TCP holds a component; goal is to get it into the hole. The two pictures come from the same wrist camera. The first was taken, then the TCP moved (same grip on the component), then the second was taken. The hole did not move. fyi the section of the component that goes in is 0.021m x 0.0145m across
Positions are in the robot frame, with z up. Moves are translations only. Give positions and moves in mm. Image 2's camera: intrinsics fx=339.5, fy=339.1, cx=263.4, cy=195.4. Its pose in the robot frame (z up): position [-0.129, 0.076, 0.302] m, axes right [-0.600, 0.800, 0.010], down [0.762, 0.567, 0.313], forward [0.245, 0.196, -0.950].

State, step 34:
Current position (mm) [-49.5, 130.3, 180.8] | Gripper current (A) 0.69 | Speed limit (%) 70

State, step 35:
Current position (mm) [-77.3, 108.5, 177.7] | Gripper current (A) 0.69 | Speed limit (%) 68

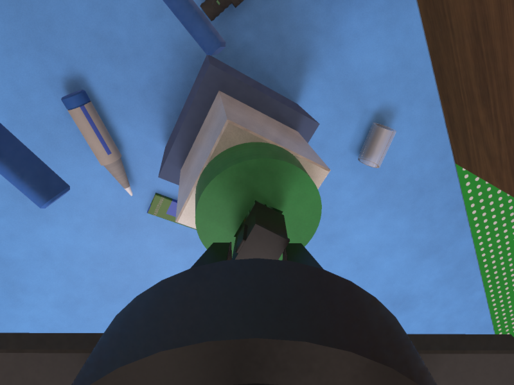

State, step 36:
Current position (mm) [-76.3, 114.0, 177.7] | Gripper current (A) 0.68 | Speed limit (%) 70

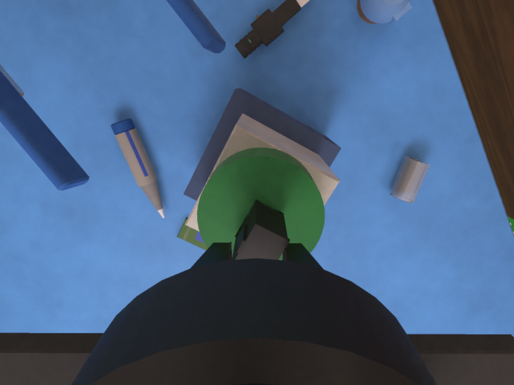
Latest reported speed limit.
70%
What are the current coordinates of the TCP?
[-76.3, 114.0, 177.7]
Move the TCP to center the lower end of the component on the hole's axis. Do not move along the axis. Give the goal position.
[-76.0, 114.0, 177.7]
